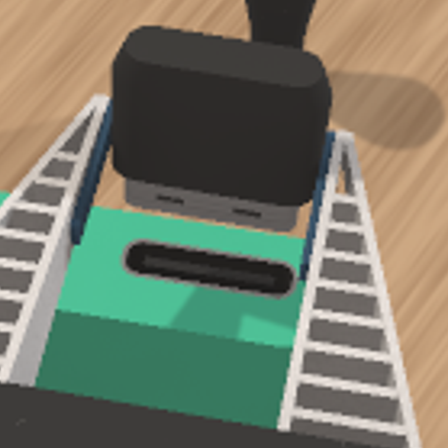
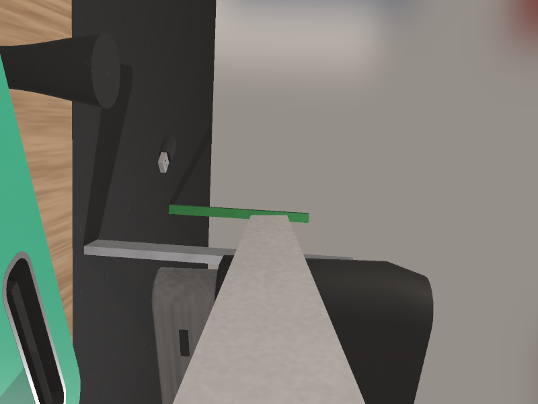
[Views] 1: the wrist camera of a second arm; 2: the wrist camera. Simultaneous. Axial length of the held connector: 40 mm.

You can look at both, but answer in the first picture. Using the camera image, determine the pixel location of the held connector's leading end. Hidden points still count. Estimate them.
(210, 206)
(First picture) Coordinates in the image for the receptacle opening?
(208, 268)
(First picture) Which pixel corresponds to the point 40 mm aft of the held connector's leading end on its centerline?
(223, 57)
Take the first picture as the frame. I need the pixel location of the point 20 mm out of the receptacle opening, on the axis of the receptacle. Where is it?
(212, 203)
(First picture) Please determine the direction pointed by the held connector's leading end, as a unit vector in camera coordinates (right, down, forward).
[-0.01, 0.57, 0.82]
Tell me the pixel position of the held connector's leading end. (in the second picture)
(163, 358)
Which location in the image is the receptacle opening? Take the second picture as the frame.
(38, 350)
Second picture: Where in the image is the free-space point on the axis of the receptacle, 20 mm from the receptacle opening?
(158, 350)
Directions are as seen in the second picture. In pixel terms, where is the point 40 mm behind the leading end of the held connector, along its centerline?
(408, 368)
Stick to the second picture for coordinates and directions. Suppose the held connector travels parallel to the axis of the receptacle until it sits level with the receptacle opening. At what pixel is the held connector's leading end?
(34, 357)
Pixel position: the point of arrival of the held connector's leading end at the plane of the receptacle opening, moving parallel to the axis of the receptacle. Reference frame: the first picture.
(207, 274)
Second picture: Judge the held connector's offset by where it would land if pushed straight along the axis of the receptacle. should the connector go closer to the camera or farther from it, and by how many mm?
farther from the camera, 1 mm
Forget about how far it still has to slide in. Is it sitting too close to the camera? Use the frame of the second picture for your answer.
Yes
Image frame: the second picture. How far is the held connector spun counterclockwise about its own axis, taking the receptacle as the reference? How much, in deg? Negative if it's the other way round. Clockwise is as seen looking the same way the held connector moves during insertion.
0
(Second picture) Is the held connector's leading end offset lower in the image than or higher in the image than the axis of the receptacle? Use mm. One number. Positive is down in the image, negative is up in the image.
1
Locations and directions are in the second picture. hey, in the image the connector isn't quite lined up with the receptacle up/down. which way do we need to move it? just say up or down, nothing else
up
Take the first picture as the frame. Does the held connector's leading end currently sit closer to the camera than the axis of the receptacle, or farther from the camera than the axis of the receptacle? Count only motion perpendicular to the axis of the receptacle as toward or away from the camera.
closer
